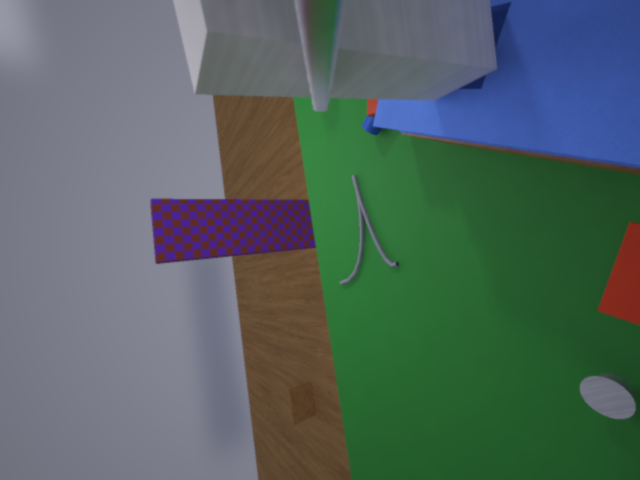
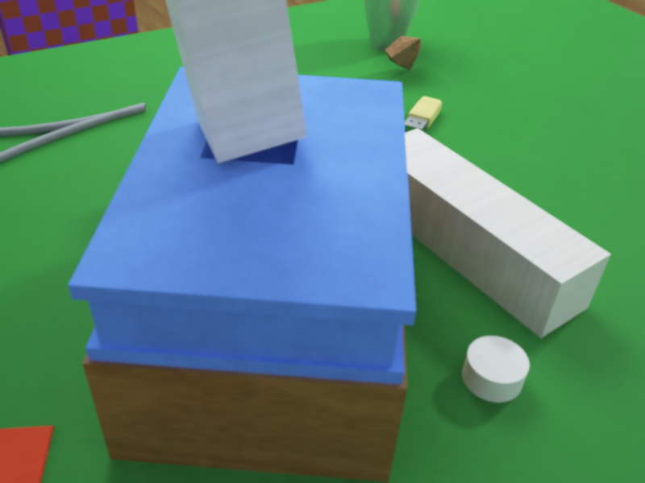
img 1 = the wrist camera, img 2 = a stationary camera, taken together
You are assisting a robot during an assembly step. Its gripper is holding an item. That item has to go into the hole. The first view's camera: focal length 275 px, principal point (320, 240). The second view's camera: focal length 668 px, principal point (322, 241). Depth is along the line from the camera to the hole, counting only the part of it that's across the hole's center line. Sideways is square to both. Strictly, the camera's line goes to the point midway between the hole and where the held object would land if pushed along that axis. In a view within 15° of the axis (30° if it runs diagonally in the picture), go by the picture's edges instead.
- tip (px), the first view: (458, 51)
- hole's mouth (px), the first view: (462, 51)
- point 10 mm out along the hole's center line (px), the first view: (450, 45)
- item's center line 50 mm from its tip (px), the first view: (381, 38)
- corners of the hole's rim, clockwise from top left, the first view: (444, 17), (511, 1), (481, 88), (425, 89)
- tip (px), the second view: (250, 128)
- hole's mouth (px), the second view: (253, 137)
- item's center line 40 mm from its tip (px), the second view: (227, 22)
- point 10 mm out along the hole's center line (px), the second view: (252, 113)
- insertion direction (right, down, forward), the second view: [-0.04, 0.77, 0.64]
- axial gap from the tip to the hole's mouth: 3.6 mm
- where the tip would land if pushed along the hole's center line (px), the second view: (251, 137)
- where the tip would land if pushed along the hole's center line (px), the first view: (462, 53)

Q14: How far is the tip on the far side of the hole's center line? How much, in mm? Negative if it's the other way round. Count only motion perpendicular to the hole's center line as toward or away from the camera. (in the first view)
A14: -0.7

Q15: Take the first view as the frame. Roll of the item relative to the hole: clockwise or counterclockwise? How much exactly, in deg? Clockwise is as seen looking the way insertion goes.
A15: counterclockwise, 23.9°

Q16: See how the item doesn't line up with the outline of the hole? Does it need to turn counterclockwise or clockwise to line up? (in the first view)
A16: clockwise

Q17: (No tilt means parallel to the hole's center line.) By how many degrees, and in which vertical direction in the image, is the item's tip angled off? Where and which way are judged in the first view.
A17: 8.4° up

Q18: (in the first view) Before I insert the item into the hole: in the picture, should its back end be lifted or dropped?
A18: Lifted
